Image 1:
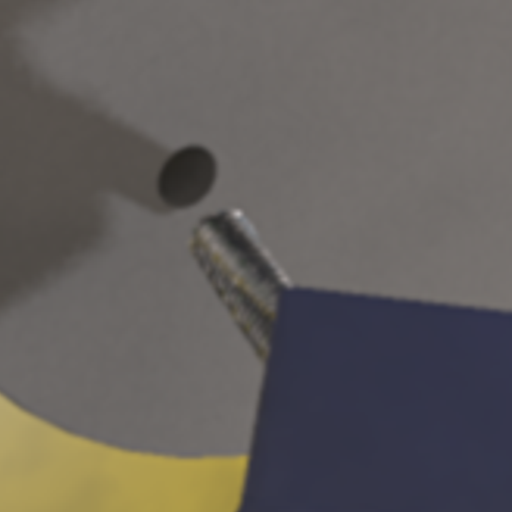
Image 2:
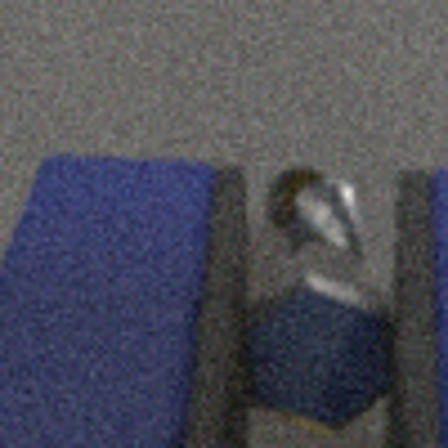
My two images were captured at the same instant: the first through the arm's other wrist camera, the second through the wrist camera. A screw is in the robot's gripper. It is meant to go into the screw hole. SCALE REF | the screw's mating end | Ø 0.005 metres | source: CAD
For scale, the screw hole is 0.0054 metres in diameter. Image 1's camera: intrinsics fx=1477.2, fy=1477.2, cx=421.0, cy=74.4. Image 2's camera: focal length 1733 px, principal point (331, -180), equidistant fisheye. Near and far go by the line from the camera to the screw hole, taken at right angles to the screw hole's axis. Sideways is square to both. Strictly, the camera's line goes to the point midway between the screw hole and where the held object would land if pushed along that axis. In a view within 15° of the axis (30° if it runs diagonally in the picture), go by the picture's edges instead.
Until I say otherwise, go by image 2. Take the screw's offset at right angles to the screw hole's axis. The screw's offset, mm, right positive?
2.8 mm
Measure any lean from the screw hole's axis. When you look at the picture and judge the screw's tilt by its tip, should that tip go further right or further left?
The tip should go further right.
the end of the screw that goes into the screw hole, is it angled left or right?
left
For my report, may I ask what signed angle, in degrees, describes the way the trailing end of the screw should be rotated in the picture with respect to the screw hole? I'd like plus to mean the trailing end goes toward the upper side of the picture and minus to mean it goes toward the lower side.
+10°
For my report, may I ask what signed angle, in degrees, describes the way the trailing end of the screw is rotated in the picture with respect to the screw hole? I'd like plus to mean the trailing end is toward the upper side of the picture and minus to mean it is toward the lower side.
-10°
